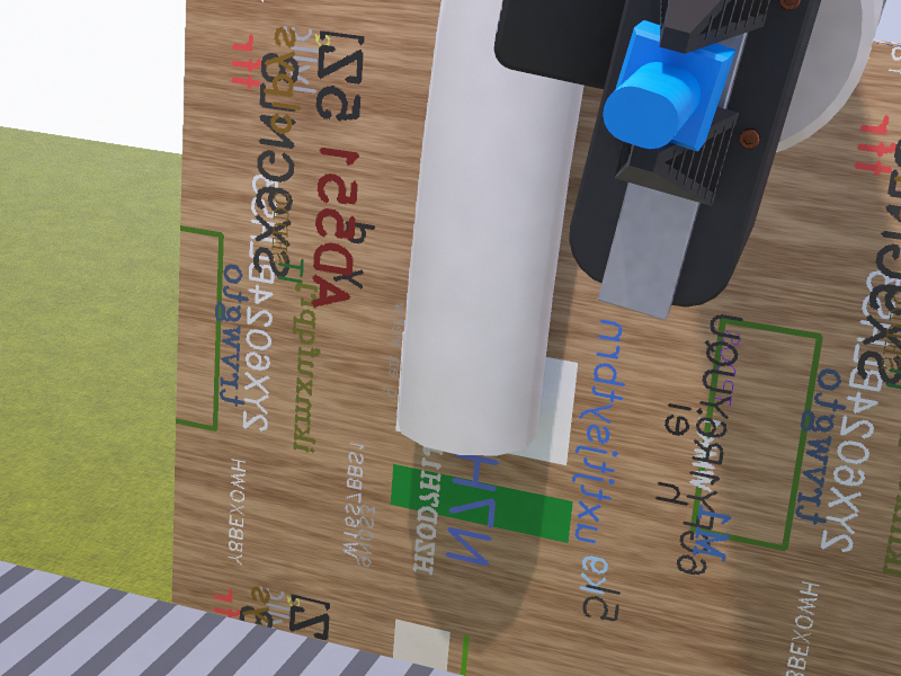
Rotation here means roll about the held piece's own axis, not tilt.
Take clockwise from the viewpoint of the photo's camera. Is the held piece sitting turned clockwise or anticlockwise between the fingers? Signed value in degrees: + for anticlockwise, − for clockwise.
-3

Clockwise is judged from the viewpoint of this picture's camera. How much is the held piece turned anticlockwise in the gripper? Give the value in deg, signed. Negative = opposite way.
-3

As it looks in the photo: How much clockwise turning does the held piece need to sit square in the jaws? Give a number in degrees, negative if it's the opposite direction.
-3
